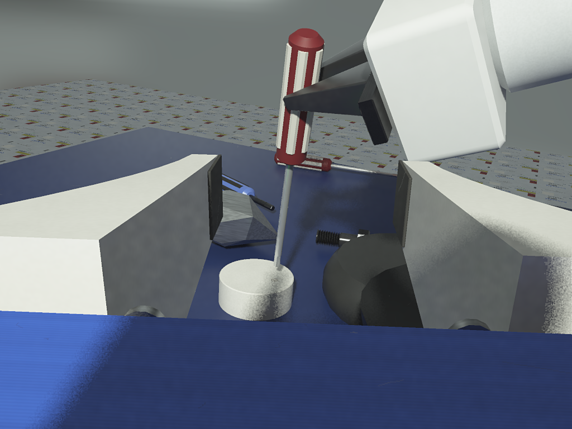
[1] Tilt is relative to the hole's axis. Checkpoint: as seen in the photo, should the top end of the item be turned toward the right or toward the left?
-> left
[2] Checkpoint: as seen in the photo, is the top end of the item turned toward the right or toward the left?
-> right
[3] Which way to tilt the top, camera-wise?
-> Away from the camera.
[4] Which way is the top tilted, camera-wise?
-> Toward the camera.
